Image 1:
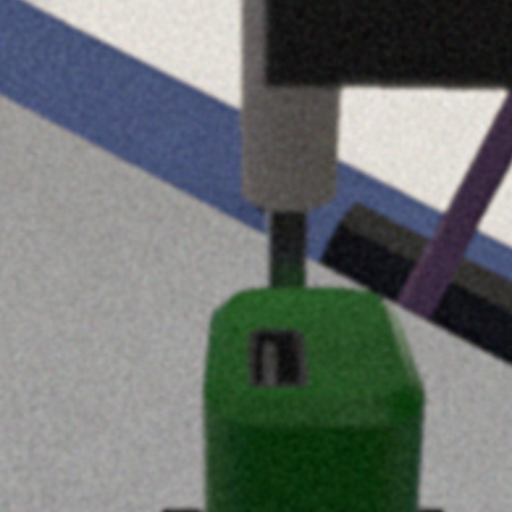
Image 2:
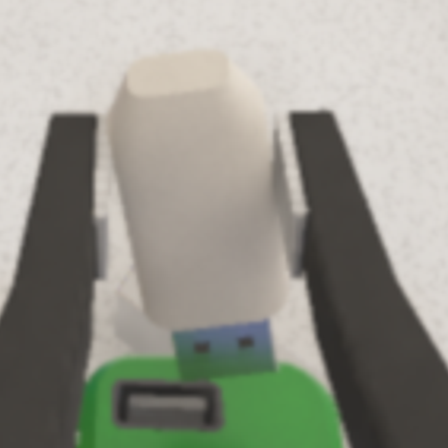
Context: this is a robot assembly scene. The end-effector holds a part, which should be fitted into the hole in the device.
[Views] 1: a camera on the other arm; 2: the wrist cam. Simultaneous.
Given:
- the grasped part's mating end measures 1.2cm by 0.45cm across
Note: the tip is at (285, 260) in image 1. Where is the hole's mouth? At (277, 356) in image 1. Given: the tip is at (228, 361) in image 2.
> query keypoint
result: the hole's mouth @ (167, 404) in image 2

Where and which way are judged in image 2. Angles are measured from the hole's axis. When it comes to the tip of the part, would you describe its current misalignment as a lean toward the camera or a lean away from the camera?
Away
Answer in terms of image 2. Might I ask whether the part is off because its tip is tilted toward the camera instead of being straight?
No
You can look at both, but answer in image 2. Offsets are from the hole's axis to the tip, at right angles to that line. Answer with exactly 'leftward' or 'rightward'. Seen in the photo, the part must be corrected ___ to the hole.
leftward
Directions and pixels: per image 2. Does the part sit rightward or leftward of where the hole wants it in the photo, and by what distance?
Rightward, 6.8 mm
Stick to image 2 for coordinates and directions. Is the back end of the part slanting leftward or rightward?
It slants leftward.
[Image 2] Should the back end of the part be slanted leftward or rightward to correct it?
It should be slanted rightward.
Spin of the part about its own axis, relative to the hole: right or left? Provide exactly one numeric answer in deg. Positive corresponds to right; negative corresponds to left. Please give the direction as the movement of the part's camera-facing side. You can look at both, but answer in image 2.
0
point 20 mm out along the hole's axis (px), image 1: (278, 192)
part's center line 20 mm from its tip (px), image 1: (289, 109)
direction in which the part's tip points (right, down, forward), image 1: [0.00, 0.87, 0.49]
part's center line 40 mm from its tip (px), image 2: (183, 103)
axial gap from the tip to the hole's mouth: 9.2 mm
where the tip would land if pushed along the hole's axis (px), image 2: (221, 414)
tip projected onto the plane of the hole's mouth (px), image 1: (284, 330)
